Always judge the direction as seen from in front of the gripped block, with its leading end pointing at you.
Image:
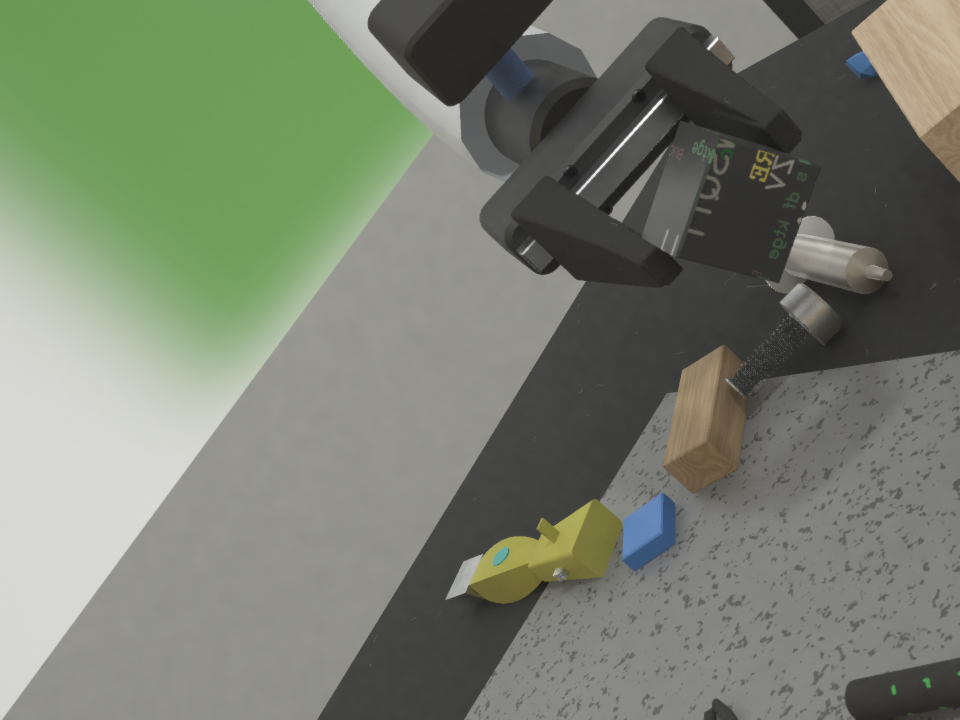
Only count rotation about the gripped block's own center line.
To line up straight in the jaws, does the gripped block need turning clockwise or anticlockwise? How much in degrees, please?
Clockwise, 27°
